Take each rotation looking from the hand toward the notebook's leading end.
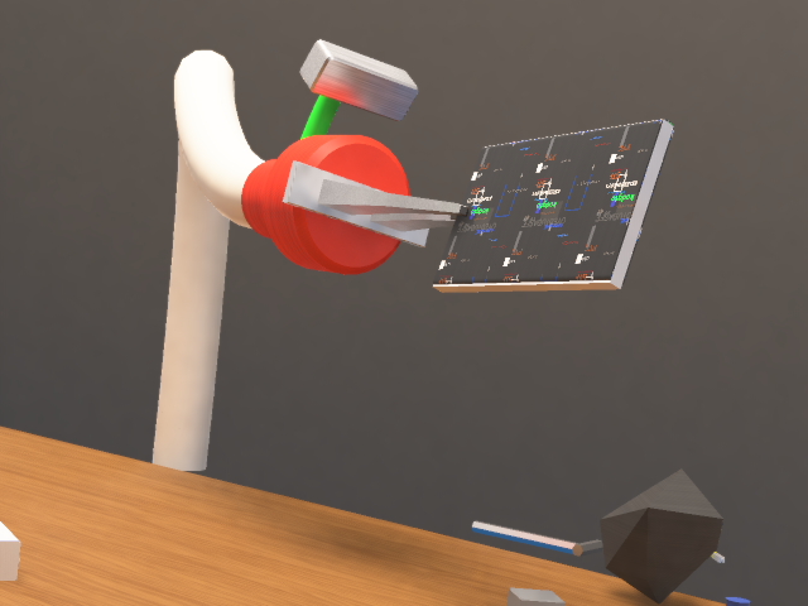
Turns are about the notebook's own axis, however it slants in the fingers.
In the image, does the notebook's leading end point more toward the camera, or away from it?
Toward

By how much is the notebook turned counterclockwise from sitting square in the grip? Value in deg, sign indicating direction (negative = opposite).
+11
